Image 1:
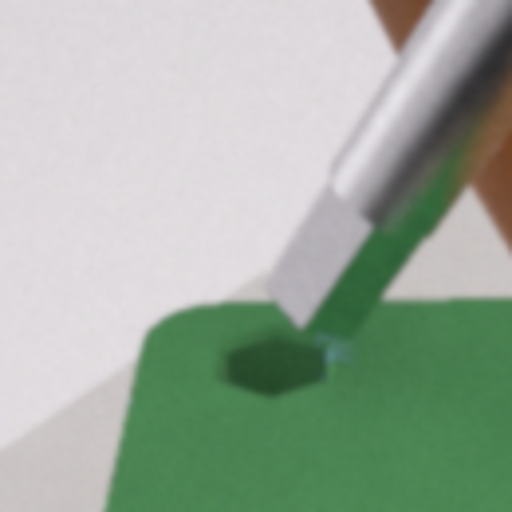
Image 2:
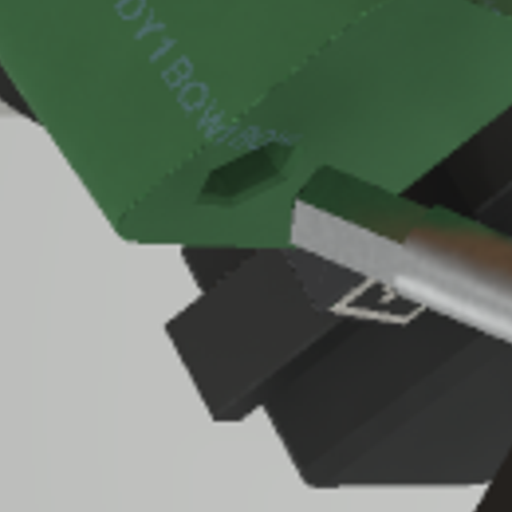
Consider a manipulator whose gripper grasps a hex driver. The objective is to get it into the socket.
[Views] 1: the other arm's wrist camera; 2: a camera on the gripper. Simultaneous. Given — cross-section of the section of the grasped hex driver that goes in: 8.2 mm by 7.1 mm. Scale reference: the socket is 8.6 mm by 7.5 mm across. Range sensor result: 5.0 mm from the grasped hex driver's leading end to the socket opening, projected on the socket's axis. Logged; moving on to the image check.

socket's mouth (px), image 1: (275, 360)
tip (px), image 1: (310, 303)
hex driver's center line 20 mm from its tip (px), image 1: (468, 74)
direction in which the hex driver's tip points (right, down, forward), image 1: [-0.51, 0.58, 0.63]
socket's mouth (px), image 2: (251, 175)
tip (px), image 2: (313, 204)
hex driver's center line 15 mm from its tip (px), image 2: (477, 275)
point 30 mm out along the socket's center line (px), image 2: (453, 468)
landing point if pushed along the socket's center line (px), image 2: (280, 156)
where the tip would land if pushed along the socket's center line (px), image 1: (313, 363)
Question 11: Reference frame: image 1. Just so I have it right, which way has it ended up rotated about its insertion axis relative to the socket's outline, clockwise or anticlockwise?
Clockwise
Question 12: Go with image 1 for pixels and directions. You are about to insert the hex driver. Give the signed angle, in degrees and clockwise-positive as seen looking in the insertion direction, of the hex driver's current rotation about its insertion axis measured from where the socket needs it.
+10°
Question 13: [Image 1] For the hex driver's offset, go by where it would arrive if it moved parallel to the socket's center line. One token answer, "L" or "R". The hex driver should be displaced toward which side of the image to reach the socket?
L
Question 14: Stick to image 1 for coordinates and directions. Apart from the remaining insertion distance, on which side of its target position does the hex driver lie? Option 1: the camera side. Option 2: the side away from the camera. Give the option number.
1
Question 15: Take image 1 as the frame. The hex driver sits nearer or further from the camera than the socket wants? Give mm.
Nearer, 1 mm.
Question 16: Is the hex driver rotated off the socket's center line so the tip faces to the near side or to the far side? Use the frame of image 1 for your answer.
far side
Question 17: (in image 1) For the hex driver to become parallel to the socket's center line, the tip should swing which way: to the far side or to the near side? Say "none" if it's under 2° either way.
near side
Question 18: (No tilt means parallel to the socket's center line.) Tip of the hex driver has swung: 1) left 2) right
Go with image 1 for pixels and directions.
1
